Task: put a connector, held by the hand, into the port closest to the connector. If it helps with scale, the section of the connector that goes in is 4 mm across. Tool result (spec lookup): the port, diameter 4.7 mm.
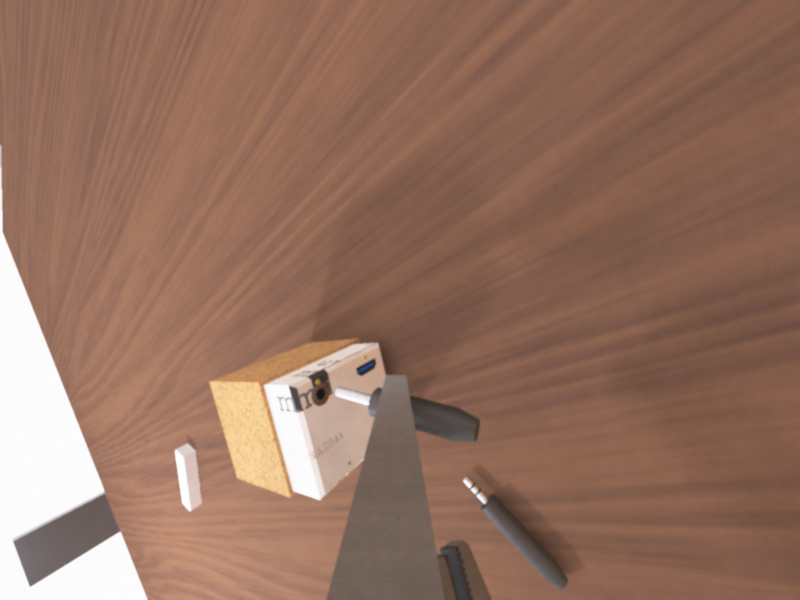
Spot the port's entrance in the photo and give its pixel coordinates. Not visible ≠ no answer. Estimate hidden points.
x=320, y=394
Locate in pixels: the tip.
x=337, y=390
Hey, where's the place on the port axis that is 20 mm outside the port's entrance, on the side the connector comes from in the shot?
x=355, y=395
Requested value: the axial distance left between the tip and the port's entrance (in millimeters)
9
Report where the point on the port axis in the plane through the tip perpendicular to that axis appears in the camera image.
x=335, y=394
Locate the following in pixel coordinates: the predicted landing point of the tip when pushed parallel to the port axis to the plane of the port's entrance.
x=322, y=390
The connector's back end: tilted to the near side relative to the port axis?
No
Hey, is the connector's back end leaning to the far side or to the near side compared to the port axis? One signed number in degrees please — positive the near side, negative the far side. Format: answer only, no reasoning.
-11.6
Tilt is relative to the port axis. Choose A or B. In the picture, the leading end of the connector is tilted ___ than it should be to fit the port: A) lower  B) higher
B
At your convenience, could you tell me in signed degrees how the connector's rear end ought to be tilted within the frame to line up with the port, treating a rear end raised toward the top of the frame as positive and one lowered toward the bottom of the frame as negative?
+10.5°
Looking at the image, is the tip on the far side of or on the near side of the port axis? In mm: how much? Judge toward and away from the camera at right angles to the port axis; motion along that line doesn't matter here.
1 mm to the far side
